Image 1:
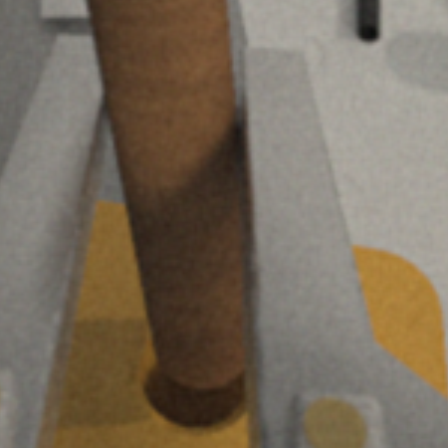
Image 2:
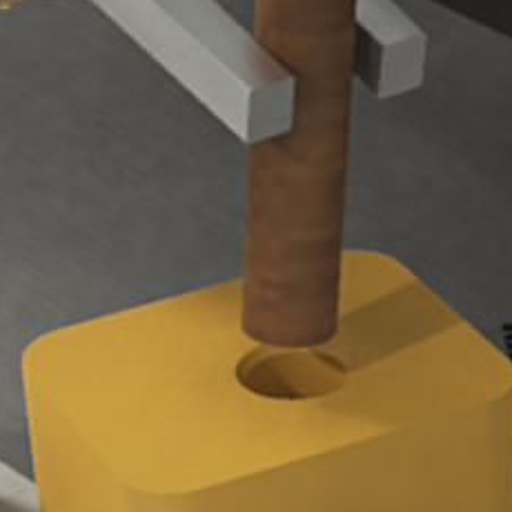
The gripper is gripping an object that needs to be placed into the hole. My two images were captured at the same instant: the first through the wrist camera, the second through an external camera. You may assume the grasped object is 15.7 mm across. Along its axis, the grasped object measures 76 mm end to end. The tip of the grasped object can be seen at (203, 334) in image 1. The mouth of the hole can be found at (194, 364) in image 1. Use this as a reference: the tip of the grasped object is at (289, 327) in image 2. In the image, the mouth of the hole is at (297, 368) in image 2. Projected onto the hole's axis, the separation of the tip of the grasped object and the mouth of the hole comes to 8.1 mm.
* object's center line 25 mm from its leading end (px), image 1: (189, 231)
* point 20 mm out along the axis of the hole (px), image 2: (289, 261)
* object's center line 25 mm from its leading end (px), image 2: (296, 186)
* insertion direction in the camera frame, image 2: [0.08, 0.84, 0.53]
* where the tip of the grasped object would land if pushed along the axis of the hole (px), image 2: (292, 370)
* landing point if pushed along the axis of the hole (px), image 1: (200, 364)
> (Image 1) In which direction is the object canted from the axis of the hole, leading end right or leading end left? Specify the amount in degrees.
8° right
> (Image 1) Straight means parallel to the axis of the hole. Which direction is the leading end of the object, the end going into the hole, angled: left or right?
right
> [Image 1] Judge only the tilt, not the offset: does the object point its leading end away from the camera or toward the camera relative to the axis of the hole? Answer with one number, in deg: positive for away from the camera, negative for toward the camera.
1
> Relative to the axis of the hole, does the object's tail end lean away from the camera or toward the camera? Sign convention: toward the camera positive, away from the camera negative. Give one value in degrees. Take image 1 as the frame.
1
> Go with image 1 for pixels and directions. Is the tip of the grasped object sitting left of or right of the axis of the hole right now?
right
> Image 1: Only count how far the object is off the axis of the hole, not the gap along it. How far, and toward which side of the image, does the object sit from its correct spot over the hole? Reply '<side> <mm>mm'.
right 1.0mm
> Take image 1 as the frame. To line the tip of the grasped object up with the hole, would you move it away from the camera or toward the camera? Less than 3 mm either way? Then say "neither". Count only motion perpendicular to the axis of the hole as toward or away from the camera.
neither
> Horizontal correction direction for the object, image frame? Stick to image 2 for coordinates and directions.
right
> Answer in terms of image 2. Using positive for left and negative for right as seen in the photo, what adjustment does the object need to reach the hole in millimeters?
-0.8 mm
